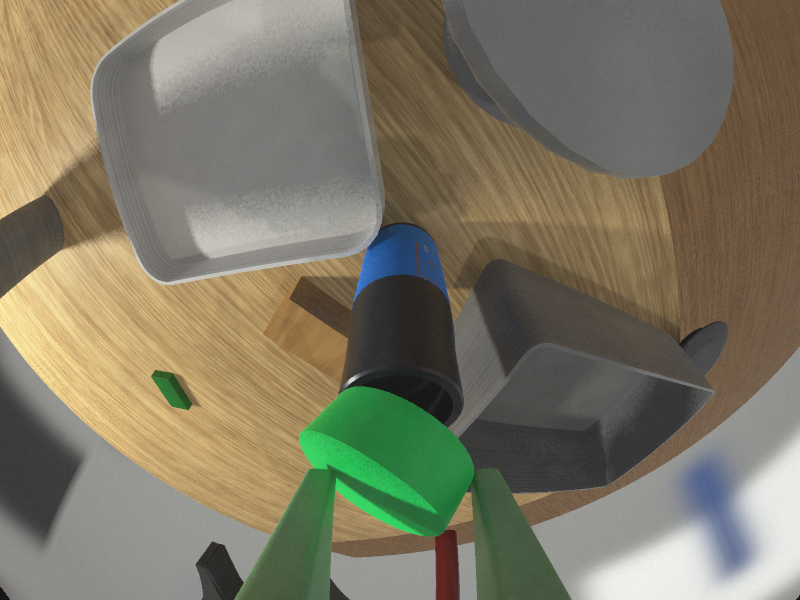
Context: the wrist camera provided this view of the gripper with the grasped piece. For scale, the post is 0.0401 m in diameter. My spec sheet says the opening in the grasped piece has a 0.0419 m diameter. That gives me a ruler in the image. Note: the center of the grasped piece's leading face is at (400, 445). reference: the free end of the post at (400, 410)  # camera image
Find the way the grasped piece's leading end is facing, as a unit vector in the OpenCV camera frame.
[0.51, -0.44, 0.74]
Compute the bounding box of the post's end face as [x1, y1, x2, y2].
[339, 368, 461, 440]
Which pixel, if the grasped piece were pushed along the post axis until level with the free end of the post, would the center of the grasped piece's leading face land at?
(400, 407)
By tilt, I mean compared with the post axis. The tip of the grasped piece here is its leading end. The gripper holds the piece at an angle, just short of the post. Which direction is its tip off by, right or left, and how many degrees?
Right, 31 degrees
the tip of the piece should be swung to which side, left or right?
left
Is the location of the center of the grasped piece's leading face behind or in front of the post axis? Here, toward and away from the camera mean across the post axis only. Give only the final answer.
in front
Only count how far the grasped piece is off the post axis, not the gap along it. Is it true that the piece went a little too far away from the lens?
No
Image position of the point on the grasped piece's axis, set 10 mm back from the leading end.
(381, 471)
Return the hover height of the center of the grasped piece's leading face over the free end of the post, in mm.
13.8
